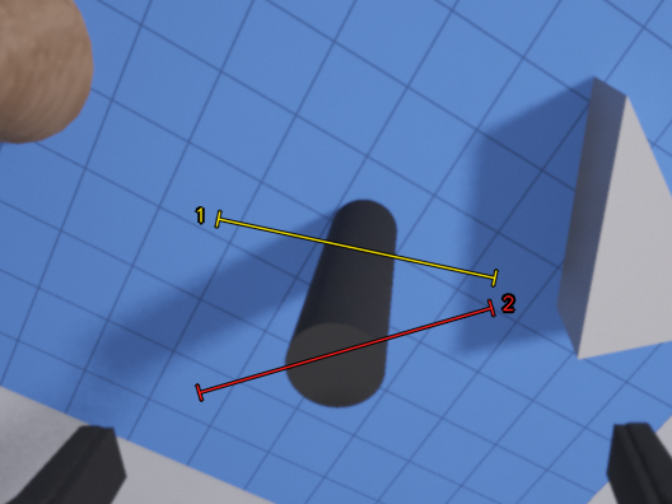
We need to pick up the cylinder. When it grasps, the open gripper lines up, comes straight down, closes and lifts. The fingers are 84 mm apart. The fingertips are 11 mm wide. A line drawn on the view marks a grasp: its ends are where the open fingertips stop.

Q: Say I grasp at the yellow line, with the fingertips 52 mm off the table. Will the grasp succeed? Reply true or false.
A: false
